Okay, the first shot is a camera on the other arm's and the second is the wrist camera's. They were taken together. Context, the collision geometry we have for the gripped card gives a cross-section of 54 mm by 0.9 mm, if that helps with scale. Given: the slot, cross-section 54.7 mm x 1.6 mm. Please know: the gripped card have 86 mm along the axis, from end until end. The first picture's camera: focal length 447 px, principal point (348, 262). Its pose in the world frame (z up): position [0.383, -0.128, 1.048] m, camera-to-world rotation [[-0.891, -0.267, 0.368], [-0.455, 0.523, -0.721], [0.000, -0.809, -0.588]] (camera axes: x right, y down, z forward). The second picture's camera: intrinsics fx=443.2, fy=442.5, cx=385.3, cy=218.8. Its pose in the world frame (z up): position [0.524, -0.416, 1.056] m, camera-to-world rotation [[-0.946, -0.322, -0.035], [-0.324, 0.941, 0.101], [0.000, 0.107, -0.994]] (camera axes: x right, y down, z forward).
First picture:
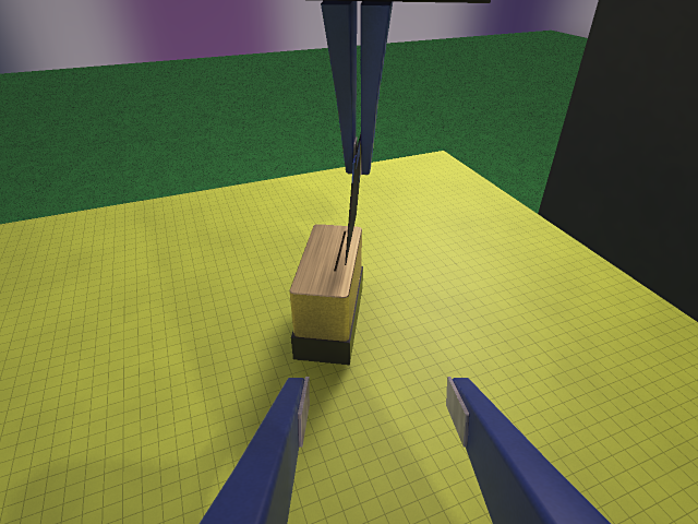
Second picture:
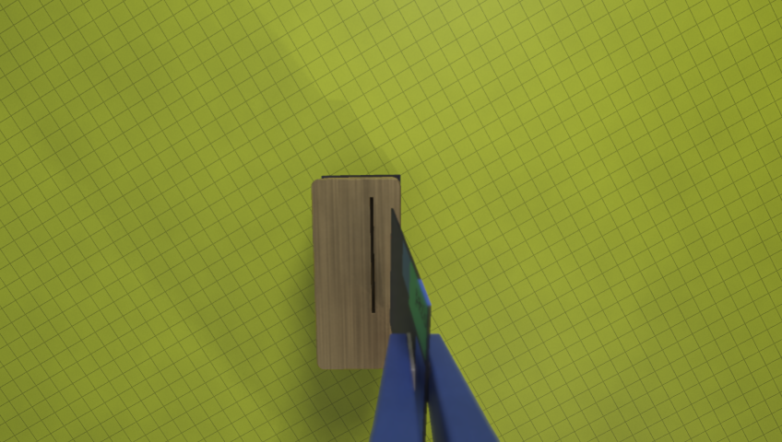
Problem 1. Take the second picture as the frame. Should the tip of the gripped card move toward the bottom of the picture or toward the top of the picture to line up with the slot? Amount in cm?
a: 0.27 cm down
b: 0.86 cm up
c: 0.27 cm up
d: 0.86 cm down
c
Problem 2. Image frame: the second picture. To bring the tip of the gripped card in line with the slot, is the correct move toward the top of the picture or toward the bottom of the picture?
Up
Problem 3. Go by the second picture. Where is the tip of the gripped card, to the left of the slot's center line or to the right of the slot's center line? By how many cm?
0.86 cm right
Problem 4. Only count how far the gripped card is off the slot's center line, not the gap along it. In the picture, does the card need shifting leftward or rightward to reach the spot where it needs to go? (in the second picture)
It needs shifting leftward.
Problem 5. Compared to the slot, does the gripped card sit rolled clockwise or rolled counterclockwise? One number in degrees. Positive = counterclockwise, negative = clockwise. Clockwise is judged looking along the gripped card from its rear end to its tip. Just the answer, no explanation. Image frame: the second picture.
-0.8
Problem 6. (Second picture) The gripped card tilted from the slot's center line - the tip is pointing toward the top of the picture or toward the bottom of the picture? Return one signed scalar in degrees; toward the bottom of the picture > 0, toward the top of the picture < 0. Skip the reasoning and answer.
-10.7
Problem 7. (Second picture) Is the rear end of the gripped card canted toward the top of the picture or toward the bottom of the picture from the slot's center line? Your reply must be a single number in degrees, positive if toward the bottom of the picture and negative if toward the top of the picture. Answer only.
10.7
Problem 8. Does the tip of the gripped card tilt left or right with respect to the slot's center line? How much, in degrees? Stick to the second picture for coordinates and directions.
5.1° left
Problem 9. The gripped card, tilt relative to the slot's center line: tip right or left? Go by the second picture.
Left
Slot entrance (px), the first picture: (340, 249)
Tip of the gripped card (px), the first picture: (350, 239)
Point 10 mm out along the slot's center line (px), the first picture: (340, 238)
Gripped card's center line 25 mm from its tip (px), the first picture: (353, 213)
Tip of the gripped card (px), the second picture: (391, 267)
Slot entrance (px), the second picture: (372, 256)
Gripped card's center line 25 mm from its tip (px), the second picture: (397, 293)
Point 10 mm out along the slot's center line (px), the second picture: (371, 260)
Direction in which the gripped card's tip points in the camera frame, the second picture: [-0.09, -0.29, 0.95]
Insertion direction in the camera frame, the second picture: [0.00, -0.11, 0.99]
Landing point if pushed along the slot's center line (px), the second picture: (391, 261)
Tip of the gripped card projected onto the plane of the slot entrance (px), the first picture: (350, 252)
